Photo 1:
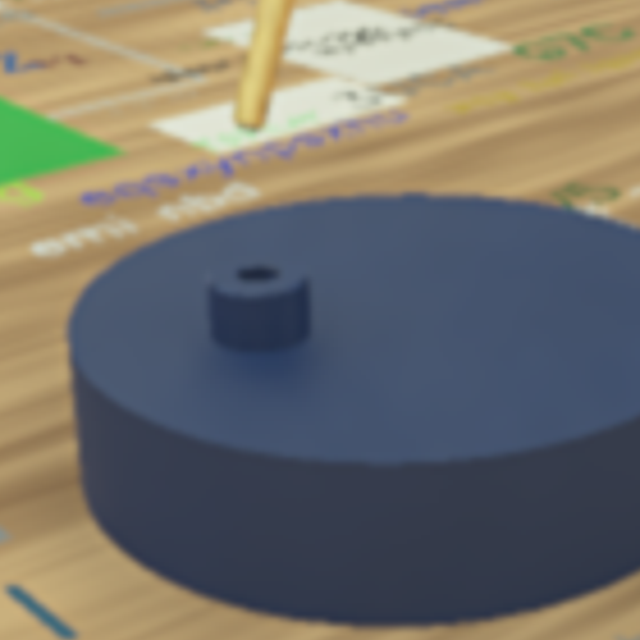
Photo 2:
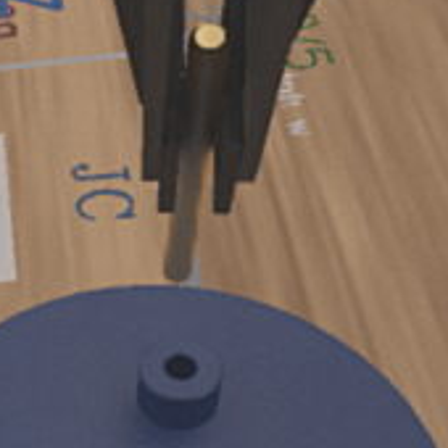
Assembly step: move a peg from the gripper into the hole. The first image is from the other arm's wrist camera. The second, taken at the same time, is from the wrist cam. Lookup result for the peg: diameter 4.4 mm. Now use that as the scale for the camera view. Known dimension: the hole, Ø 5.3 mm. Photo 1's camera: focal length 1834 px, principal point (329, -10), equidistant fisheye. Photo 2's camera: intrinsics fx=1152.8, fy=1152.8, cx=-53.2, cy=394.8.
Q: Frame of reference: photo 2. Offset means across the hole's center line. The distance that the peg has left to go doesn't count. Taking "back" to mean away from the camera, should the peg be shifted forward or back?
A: forward
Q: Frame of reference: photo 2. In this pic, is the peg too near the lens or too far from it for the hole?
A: Too far
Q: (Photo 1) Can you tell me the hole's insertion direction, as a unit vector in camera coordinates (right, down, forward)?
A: [0.03, 0.97, 0.23]
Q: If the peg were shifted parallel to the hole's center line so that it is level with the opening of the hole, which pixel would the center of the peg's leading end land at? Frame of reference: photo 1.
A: (254, 280)
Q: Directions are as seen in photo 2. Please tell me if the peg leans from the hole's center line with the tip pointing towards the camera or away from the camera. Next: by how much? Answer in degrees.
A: Away, 18°
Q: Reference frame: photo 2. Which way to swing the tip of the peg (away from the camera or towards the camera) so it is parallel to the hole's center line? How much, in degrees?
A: Towards, 18°
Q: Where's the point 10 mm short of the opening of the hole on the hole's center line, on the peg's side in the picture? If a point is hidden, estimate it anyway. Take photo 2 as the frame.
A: (184, 326)
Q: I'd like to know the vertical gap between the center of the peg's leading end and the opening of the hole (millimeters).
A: 20.9 mm
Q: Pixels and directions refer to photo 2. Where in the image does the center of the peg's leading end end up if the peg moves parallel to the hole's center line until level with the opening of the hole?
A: (169, 359)
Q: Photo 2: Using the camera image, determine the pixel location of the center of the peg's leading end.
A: (176, 271)
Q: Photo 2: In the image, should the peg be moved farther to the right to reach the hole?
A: Yes
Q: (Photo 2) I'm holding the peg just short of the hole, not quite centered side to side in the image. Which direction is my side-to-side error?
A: Leftward.
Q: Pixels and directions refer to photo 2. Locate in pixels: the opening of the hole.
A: (180, 366)
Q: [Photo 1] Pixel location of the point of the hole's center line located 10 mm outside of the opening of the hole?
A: (254, 202)
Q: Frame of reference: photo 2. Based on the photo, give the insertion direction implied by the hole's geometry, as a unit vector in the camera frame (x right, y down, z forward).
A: [0.10, 0.60, 0.79]
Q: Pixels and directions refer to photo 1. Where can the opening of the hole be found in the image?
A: (257, 273)
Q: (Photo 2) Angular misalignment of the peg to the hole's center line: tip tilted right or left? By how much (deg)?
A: Left, 2°
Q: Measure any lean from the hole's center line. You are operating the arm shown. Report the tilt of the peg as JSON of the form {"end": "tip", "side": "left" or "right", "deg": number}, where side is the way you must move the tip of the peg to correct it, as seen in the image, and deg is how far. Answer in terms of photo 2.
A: {"end": "tip", "side": "right", "deg": 2}
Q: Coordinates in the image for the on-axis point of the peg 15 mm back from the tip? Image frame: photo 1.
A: (274, 14)
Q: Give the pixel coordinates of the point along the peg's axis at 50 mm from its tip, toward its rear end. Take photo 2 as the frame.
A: (204, 77)
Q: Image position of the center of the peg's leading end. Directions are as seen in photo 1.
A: (247, 128)
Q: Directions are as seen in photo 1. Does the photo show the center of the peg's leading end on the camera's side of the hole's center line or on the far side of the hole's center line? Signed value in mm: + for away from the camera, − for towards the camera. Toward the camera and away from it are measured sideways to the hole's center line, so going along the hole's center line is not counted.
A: -2.3
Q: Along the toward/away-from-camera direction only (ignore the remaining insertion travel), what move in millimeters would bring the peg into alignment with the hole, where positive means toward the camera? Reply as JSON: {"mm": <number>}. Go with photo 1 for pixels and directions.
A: {"mm": -2.3}
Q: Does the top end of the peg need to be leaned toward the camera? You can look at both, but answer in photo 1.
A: Yes
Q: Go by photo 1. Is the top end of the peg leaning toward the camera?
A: No
